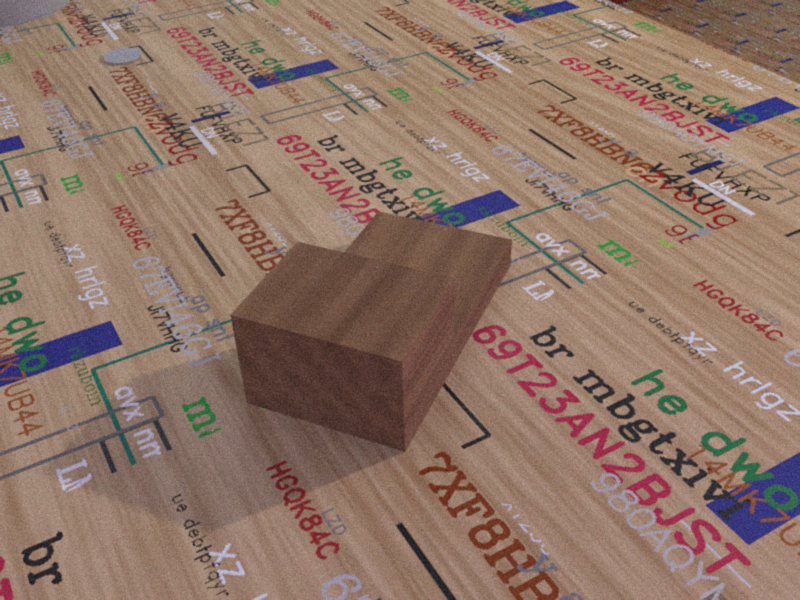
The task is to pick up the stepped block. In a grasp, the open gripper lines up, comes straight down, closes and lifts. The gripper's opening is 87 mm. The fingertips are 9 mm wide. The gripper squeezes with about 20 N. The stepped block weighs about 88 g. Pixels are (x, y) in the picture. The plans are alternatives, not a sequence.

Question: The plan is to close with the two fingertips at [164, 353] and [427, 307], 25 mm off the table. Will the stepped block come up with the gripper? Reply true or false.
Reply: false

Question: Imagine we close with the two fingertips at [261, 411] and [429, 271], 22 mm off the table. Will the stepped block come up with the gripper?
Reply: Yes.

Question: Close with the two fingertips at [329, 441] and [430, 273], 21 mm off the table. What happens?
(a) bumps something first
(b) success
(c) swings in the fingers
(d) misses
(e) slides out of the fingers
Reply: b

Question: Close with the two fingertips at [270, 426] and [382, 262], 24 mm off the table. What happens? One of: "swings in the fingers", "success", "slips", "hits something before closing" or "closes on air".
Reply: success

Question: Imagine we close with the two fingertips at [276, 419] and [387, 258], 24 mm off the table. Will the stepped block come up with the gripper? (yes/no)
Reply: yes

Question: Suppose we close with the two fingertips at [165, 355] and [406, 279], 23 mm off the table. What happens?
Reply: It slips out as the fingers close.

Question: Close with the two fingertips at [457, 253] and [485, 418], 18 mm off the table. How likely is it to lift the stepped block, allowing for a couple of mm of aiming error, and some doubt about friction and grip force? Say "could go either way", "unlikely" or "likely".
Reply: unlikely

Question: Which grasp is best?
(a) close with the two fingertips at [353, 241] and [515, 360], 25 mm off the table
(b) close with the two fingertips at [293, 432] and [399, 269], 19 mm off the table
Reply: (b)

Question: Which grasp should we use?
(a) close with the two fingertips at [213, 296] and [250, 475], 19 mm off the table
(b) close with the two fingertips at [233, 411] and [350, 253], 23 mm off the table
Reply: (b)
